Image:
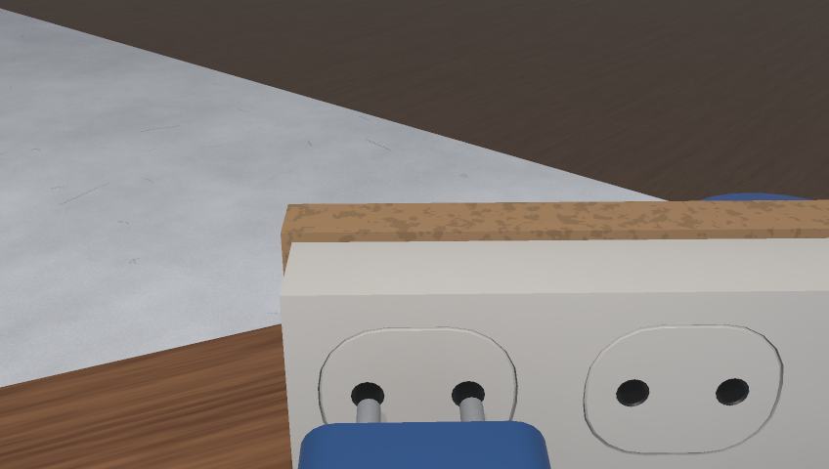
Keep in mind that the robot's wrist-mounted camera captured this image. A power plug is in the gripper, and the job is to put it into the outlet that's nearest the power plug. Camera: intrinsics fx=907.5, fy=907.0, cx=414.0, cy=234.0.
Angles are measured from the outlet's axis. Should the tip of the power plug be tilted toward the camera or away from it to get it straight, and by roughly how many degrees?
Away from the camera, 3.8°

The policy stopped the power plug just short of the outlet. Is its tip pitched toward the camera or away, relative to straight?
Its tip is pitched toward the camera.

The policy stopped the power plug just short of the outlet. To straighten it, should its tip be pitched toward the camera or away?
Its tip should be pitched away from the camera.
